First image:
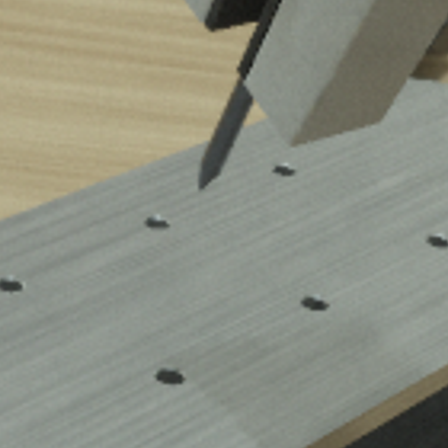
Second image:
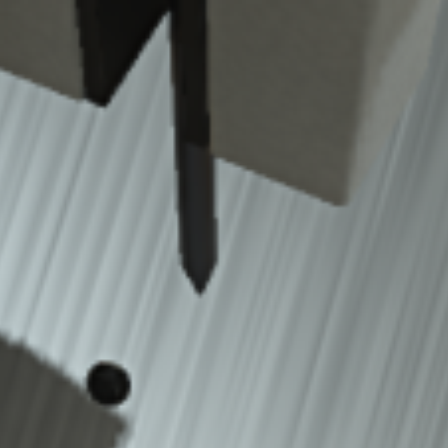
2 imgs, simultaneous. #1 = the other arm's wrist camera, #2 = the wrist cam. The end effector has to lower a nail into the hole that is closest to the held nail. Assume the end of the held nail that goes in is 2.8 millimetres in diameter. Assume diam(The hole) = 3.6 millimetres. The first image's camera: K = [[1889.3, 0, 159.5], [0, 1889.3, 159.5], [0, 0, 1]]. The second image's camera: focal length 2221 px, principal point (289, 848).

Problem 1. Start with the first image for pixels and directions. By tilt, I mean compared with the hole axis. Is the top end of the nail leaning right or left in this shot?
Right.
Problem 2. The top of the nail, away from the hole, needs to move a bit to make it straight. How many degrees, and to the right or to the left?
12.3° to the left
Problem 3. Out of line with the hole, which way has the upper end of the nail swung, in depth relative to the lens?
Toward the lens
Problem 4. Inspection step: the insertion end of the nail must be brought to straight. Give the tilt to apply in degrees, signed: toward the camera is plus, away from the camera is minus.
21.9°
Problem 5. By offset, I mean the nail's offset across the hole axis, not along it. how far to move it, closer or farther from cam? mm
closer, 0.8 mm
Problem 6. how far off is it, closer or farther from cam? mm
farther, 0.8 mm
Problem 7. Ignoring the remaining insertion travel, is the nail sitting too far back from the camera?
Yes.
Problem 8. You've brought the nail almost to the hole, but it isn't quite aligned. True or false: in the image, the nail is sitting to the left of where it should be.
False
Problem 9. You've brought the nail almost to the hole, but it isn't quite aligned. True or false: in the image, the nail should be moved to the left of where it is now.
True
